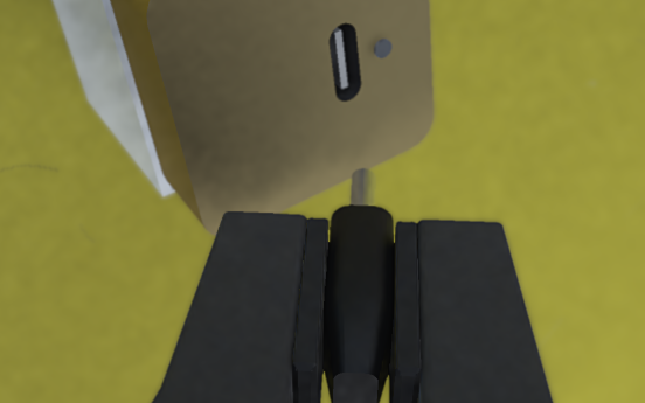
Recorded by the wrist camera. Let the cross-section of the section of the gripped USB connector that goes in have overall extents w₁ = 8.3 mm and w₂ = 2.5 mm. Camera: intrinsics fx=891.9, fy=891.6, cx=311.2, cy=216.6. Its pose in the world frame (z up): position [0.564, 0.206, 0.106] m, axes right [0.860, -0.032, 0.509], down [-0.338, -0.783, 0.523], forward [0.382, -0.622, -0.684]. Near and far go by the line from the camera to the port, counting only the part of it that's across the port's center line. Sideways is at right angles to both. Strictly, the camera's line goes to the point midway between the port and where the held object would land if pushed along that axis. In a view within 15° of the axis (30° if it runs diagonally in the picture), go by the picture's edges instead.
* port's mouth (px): (345, 63)
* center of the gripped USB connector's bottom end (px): (362, 198)
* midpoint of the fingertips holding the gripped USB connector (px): (360, 264)
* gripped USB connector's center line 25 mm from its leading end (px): (355, 397)
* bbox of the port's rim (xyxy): [329, 23, 361, 101]
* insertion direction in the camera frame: [-0.51, -0.52, 0.68]
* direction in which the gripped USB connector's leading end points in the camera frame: [0.07, -0.67, 0.74]
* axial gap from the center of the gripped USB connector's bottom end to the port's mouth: 7.0 mm
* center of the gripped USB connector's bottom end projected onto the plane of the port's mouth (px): (327, 165)
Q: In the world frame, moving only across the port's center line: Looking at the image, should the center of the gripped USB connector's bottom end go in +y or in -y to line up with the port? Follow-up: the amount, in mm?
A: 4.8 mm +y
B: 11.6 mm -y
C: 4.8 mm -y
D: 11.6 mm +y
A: D
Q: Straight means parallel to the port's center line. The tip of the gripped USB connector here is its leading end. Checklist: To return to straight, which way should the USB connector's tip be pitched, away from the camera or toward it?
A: The tip should be pitched 21° toward the camera.
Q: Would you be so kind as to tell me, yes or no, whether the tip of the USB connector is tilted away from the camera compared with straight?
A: Yes
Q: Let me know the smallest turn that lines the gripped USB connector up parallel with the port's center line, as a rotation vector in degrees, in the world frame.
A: [-4, 35, 0]
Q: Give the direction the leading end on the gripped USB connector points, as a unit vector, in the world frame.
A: [0.57, 0.06, -0.82]
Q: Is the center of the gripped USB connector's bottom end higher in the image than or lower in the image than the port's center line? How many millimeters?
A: lower, 9.3 mm
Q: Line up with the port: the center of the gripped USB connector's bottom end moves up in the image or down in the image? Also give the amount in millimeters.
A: up, 9.3 mm
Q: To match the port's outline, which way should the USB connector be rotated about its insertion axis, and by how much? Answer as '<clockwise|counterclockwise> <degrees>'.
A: counterclockwise 7
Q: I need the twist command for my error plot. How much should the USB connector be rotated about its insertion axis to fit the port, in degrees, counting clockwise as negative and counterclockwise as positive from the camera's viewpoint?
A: 7°
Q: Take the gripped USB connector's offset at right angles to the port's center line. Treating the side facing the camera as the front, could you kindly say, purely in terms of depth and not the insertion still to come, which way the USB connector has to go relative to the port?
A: Toward the front
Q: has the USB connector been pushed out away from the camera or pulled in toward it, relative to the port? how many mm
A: pushed out away from the camera, 7.4 mm
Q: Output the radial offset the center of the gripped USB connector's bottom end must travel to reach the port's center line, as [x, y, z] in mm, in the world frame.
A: [2.5, 11.6, 0.0]
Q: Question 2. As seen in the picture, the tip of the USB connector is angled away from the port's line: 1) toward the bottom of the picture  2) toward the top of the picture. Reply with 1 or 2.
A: 2
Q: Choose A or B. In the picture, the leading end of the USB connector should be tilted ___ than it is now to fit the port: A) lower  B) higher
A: A
